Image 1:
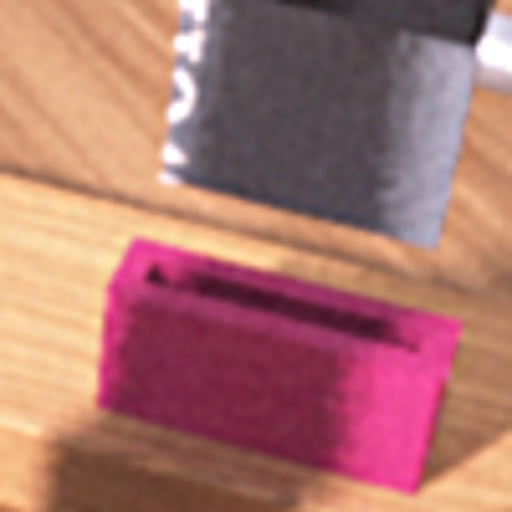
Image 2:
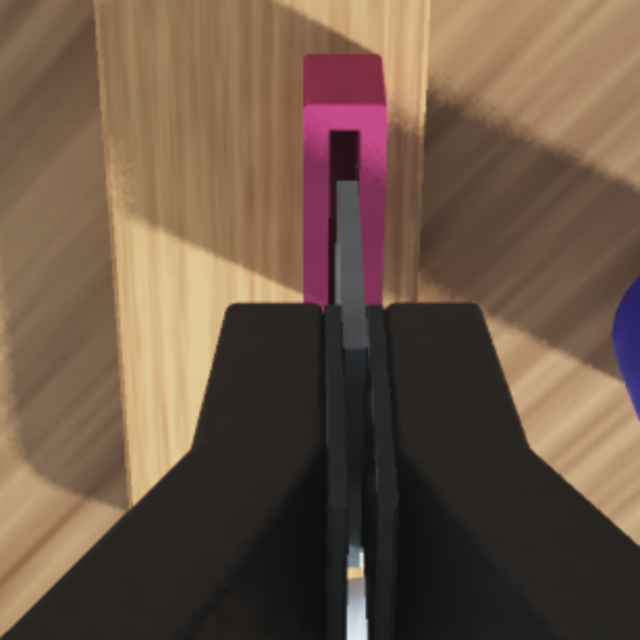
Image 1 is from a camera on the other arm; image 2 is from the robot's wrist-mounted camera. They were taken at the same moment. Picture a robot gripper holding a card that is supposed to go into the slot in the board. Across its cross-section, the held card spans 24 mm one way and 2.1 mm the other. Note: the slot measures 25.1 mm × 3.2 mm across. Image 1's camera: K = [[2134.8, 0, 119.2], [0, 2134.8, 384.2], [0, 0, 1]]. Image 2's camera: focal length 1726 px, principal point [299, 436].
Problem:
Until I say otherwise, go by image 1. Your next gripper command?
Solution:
It's lined up and straight, so guide it straight in.
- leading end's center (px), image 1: [299, 209]
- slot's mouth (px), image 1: [284, 305]
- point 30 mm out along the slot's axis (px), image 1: [333, 10]
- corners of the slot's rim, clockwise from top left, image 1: [153, 259], [426, 331], [419, 353], [143, 280]
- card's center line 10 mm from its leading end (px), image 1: [316, 110]
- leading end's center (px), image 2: [345, 284]
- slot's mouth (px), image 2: [343, 237]
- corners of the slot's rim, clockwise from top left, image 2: [329, 129], [360, 129], [356, 336], [327, 336]
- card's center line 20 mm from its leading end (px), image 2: [349, 389]
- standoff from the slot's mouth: 10.5 mm
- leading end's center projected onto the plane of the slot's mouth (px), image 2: [343, 237]
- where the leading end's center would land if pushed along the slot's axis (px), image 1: [283, 305]
